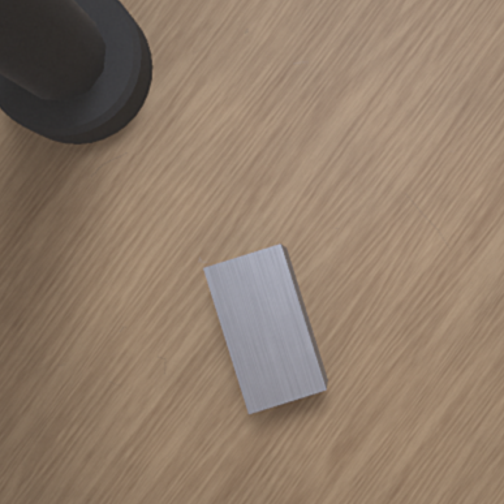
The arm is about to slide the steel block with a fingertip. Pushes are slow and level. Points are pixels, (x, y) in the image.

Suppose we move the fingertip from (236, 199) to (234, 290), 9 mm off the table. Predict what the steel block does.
It slides, and turns counterclockwise by about 5° (seen from above).
